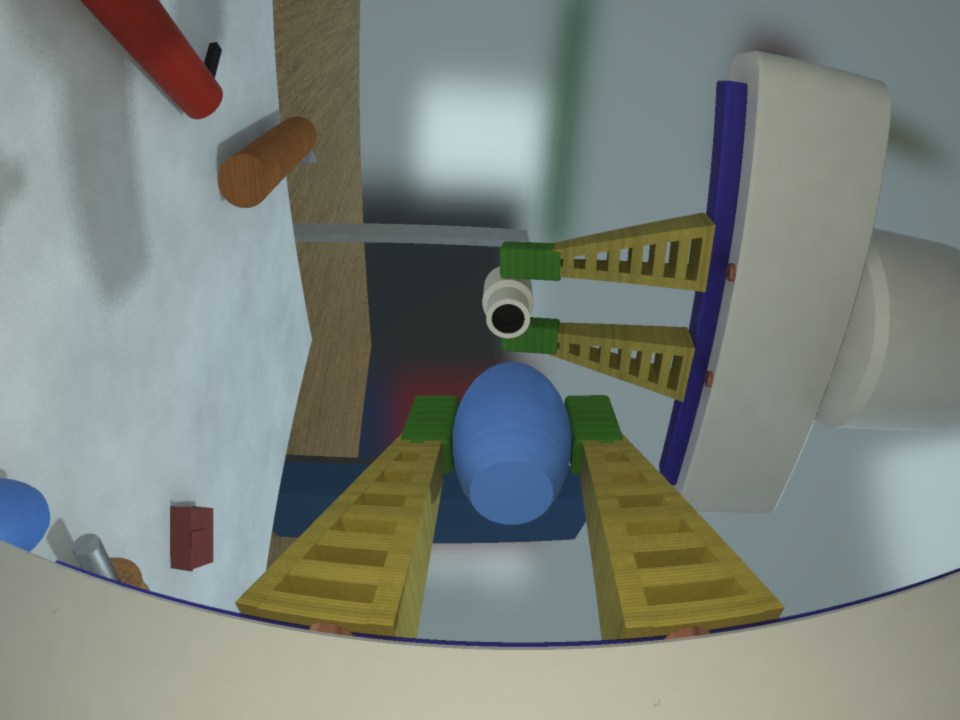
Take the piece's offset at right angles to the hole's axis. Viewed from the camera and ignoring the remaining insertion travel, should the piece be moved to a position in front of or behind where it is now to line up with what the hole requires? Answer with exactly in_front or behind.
in_front
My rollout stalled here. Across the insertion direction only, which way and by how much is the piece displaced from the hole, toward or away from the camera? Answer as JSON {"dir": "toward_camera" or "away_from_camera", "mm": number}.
{"dir": "away_from_camera", "mm": 1}
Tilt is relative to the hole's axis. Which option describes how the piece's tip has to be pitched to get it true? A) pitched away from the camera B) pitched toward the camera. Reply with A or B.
B
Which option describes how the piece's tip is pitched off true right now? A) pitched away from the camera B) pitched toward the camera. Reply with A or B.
A
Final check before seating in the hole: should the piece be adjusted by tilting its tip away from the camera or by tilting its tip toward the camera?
It should be adjusted by tilting its tip 7° toward the camera.
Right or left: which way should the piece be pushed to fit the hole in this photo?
It should be pushed to the left.
